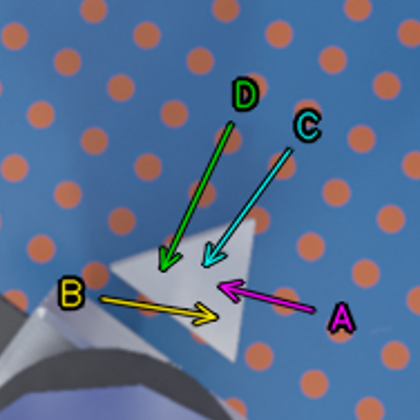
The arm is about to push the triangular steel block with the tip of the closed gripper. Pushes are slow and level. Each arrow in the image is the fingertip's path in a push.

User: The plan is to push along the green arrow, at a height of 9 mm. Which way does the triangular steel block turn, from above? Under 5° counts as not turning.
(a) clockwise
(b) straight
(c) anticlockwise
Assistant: c
